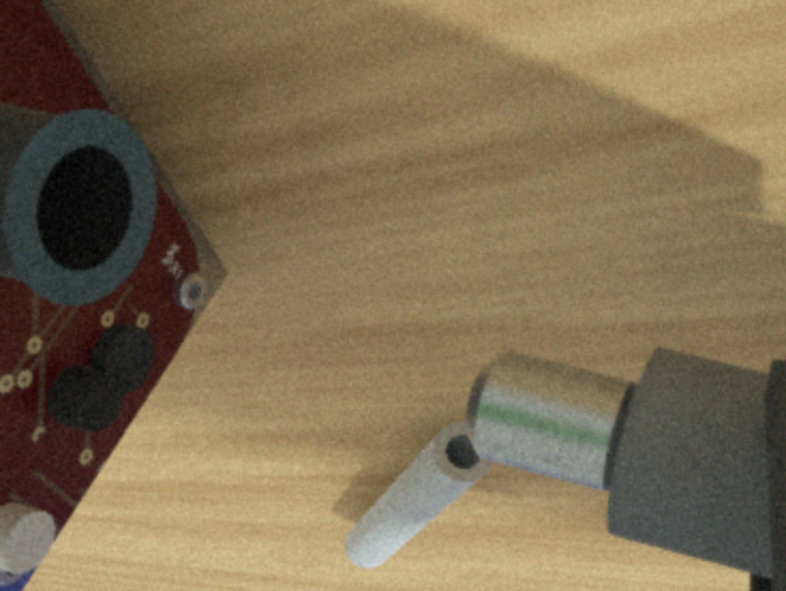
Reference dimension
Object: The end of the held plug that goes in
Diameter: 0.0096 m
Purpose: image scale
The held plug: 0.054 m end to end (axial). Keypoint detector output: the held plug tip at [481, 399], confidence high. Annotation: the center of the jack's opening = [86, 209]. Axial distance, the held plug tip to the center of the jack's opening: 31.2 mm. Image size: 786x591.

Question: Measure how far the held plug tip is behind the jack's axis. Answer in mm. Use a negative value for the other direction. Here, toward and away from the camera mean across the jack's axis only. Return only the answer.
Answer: 12.4
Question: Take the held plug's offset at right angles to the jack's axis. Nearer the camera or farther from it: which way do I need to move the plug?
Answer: Nearer the camera.
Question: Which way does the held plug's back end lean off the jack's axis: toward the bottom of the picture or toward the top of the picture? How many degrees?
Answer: down, 1°
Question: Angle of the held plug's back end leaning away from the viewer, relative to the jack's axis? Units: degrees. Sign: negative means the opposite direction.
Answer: 2
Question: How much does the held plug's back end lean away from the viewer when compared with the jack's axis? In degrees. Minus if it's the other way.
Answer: 2
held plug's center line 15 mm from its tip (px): [648, 443]
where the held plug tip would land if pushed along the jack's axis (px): [163, 319]
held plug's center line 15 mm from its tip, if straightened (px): [647, 441]
